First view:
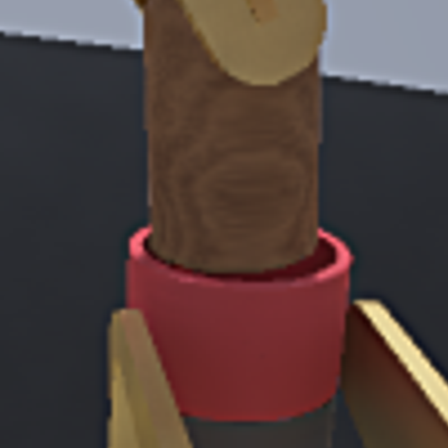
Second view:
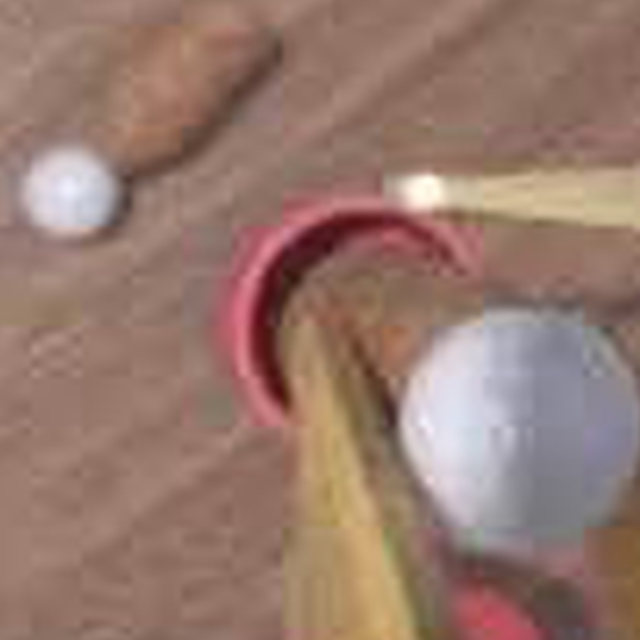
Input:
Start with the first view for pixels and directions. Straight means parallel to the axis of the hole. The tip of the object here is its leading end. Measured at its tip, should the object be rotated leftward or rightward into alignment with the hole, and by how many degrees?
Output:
Leftward, 3°
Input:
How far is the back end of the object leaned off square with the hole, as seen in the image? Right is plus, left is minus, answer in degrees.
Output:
-3°
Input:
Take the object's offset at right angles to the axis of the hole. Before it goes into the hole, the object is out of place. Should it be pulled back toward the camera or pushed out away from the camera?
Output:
Pushed out
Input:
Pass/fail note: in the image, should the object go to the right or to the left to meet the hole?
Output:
To the right
